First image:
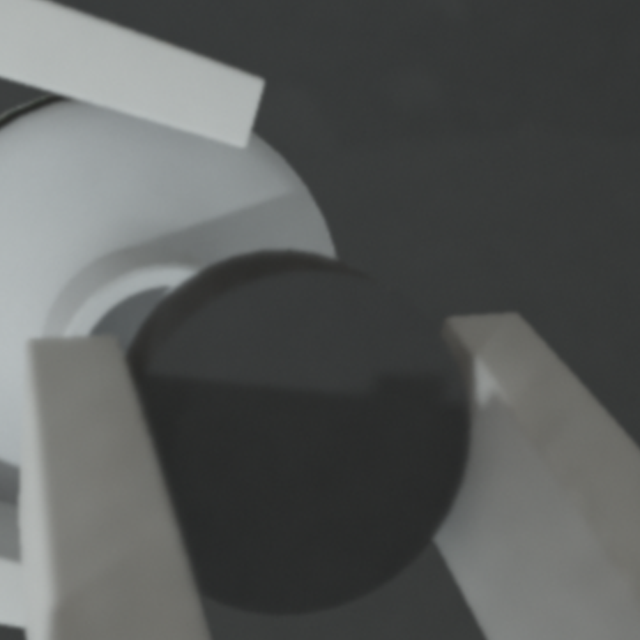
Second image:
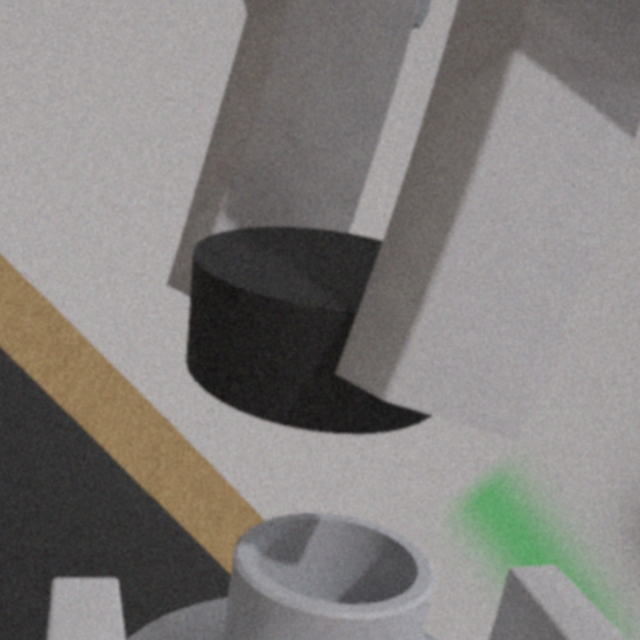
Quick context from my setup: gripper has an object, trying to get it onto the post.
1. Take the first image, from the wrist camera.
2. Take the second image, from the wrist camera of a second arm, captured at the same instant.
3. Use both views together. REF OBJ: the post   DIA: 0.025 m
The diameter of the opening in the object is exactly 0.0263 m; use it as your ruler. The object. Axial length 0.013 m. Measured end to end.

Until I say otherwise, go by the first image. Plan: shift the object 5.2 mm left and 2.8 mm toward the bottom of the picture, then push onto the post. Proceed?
No. Swing the object's rear end 6° right, pivoting on its leading end. Then make that move, and guide it straight on.
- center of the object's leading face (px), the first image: (273,409)
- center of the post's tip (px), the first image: (167,377)
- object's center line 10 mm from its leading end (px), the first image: (294,439)
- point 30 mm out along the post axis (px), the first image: (241,469)
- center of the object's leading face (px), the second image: (315,372)
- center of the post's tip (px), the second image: (335,558)
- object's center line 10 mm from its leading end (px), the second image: (326,289)
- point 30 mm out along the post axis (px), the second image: (369,313)
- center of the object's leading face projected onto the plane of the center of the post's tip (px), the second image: (295,541)
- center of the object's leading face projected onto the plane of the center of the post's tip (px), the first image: (214,351)
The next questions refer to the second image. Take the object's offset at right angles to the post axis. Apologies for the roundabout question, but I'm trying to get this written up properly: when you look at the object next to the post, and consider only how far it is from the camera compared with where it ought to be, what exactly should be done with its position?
Move it closer to the camera
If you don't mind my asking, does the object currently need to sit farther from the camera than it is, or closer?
closer
